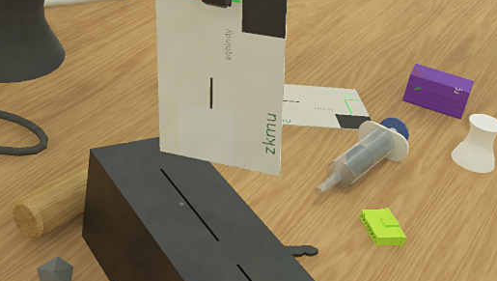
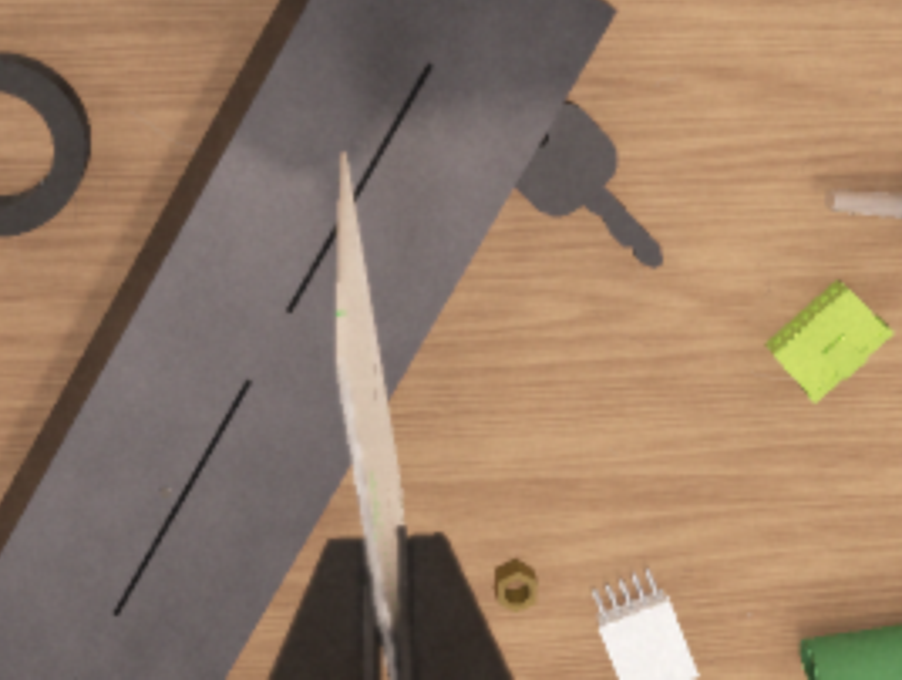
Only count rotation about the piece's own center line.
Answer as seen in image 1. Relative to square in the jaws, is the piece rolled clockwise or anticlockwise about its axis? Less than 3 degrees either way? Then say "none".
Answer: anticlockwise

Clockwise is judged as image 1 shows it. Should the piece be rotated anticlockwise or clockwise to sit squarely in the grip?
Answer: clockwise

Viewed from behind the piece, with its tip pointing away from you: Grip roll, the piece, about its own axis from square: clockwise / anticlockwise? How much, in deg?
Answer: anticlockwise, 6 degrees
